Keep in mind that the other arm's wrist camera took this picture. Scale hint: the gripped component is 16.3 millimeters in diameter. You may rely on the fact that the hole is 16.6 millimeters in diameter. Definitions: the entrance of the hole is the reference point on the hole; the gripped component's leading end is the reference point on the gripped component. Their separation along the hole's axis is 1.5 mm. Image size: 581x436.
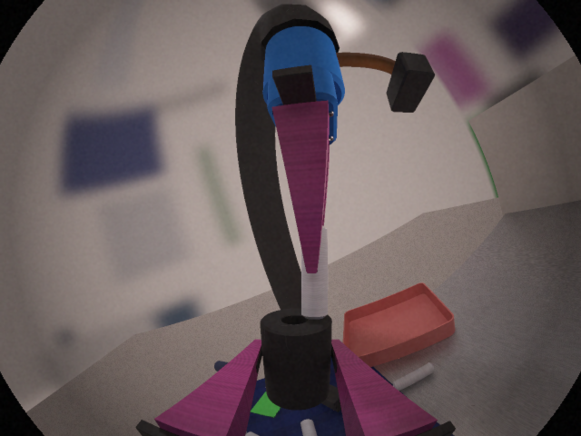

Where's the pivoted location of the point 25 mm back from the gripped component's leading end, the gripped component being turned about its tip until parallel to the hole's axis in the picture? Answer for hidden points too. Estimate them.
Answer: [313, 278]

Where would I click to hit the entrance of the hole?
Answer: [294, 319]

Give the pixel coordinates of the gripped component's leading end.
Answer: [314, 316]

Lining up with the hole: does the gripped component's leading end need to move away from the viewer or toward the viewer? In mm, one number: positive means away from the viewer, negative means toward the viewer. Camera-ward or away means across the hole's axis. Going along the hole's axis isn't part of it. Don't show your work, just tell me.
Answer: 0.8

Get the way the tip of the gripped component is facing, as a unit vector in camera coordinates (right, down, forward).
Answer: [-0.01, 0.97, -0.22]

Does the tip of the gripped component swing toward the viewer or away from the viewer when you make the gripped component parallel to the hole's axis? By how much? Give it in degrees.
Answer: Away, 6°

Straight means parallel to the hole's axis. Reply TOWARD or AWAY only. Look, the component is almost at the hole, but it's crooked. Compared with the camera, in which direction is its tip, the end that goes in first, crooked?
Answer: TOWARD

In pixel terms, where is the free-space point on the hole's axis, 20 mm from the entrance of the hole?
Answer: [293, 289]

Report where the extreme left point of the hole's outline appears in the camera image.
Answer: [281, 319]

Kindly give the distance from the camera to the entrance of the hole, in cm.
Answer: 13.4 cm

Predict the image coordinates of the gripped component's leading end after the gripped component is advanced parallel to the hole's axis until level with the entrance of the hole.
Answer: [314, 319]

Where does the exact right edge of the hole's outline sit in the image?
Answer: [307, 318]

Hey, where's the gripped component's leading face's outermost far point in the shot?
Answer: [313, 314]

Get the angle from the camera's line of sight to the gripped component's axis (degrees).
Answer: 75°

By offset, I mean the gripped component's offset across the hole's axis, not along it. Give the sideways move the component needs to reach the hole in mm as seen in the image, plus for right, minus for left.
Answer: -12.5 mm

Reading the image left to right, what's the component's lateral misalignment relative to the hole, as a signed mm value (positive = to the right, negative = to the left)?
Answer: +12.5 mm

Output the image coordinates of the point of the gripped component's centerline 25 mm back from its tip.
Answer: [314, 278]

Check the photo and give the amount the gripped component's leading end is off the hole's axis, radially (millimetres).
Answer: 12.5 mm
